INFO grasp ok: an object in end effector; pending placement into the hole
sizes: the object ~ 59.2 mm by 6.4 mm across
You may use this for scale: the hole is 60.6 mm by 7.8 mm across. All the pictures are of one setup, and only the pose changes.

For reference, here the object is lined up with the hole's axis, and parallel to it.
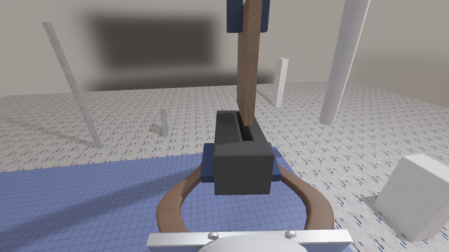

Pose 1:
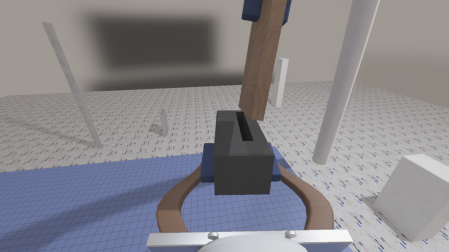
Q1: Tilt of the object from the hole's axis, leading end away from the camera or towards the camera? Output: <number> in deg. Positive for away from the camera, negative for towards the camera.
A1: -12.2
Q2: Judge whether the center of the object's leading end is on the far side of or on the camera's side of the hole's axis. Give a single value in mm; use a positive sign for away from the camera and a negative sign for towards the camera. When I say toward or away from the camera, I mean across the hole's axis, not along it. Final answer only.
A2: -21.1
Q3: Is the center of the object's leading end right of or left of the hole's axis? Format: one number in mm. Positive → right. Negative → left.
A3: 3.1
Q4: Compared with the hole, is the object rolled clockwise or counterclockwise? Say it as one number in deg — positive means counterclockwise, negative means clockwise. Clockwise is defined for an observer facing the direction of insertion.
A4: 0.0
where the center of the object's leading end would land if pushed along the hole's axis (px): (246, 135)

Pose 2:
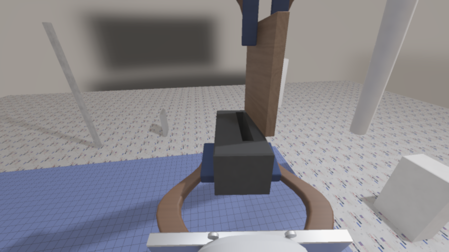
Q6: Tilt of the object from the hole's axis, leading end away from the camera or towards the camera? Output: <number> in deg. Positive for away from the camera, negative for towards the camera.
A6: 0.0
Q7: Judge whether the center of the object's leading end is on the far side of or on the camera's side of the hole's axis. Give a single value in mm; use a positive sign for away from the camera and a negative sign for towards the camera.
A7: 2.0
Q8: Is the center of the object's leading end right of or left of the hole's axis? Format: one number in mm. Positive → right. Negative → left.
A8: 10.9
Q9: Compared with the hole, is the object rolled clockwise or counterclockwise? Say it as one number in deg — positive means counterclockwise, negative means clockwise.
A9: 6.6
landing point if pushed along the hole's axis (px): (256, 123)

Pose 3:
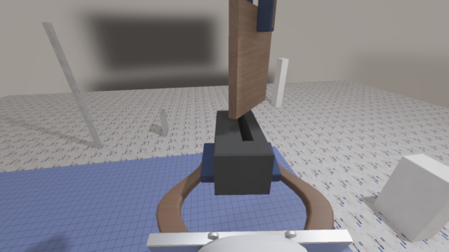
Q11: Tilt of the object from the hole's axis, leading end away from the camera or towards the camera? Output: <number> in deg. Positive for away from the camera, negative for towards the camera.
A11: 0.7
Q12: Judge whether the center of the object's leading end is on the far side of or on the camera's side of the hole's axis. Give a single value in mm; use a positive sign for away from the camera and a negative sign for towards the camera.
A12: 8.6
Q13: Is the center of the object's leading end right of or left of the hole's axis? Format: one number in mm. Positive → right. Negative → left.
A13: 4.9
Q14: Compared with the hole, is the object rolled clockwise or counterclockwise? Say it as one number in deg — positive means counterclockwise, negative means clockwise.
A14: -33.1
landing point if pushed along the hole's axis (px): (248, 120)

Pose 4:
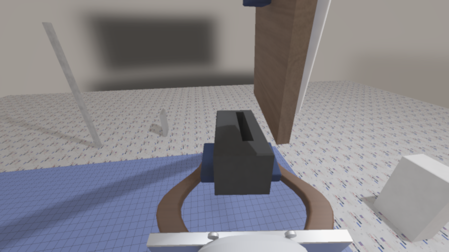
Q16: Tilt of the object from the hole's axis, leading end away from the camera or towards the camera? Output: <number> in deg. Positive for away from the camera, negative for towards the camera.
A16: 13.7
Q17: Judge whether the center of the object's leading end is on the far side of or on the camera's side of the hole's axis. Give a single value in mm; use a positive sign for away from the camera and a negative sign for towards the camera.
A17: -24.8
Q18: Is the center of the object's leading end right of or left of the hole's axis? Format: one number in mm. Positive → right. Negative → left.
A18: 17.0
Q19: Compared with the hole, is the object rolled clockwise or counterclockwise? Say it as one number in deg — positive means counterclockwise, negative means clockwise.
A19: 1.8
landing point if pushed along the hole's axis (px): (264, 138)

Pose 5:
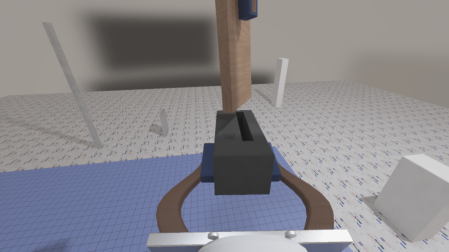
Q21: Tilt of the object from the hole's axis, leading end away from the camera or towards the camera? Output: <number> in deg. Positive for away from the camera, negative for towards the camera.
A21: -5.5
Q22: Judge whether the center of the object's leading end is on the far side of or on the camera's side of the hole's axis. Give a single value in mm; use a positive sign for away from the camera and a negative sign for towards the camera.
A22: -1.8
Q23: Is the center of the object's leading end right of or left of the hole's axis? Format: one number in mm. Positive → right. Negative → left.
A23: -3.0
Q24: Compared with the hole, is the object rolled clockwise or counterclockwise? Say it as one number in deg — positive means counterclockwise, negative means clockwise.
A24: -20.6
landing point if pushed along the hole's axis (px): (239, 124)
